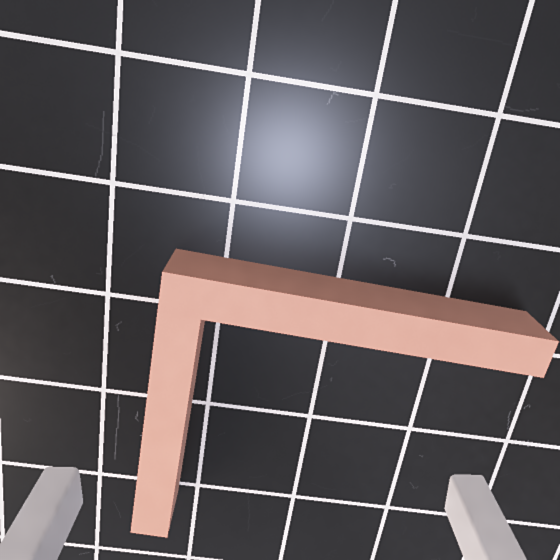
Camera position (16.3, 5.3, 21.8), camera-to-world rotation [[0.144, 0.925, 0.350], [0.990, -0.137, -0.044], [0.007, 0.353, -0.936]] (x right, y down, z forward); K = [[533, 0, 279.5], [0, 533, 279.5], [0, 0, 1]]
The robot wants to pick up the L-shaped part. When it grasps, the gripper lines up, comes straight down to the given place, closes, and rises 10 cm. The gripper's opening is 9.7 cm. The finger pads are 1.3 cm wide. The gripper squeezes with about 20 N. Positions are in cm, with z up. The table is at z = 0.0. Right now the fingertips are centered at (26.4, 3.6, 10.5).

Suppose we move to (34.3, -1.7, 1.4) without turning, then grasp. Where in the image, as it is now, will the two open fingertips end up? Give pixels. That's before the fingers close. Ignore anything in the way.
(84, 493) and (286, 497)

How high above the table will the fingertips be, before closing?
1.4 cm

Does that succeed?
Yes

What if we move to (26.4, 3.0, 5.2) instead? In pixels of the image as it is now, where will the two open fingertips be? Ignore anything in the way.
(115, 382) and (386, 388)

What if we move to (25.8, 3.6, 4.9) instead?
(130, 360) and (399, 366)

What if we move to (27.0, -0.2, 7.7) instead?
(2, 452) and (303, 458)

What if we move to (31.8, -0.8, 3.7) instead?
(70, 485) and (299, 489)
